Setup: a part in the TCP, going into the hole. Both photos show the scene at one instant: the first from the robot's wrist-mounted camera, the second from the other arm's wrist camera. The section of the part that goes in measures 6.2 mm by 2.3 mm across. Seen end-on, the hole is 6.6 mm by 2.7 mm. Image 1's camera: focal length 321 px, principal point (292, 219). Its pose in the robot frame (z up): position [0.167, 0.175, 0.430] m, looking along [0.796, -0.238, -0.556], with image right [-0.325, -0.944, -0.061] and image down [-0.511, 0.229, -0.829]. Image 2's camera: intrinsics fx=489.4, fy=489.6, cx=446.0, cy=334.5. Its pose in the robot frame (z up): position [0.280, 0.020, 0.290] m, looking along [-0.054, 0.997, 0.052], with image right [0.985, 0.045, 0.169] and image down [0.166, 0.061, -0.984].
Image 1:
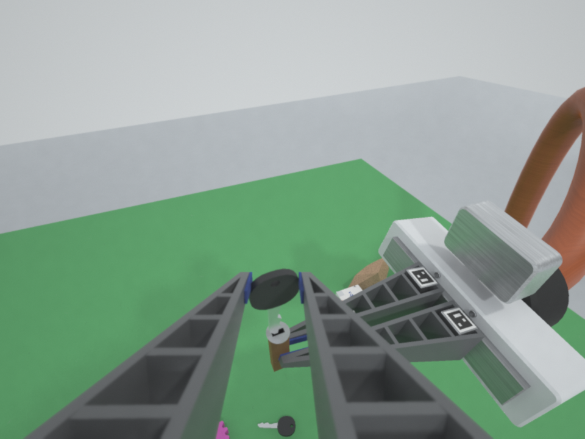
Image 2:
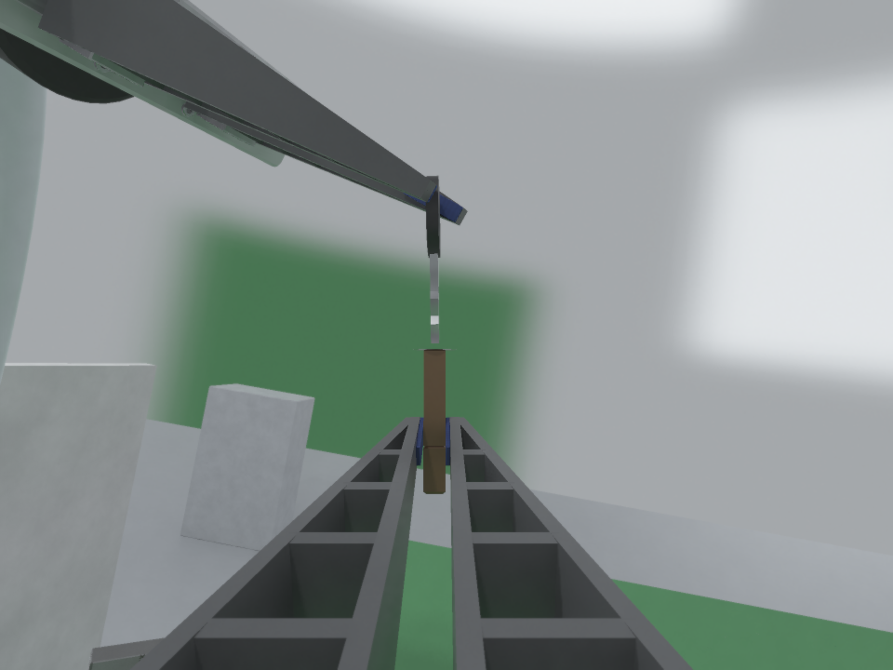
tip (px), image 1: (275, 331)
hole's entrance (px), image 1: (277, 332)
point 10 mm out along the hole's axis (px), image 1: (277, 322)
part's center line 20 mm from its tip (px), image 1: (274, 309)
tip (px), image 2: (435, 343)
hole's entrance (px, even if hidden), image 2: (435, 349)
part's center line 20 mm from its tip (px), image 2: (434, 273)
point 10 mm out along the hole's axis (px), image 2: (435, 314)
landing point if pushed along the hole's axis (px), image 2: (435, 349)
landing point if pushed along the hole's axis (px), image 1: (275, 333)
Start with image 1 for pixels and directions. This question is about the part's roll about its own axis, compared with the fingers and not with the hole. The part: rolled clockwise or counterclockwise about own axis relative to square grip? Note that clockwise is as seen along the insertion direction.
counterclockwise
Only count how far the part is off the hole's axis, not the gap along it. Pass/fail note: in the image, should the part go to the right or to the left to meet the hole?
To the right
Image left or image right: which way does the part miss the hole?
Image left
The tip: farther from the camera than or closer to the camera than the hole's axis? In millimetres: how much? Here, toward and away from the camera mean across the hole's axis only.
0 mm
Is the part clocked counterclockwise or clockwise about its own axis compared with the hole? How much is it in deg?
1 degree clockwise
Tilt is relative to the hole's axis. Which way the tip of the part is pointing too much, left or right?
It points too much to the left.
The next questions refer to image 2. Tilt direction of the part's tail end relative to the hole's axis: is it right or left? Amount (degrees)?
1 degree left
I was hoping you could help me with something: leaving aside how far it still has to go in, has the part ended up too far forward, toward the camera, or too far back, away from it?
back
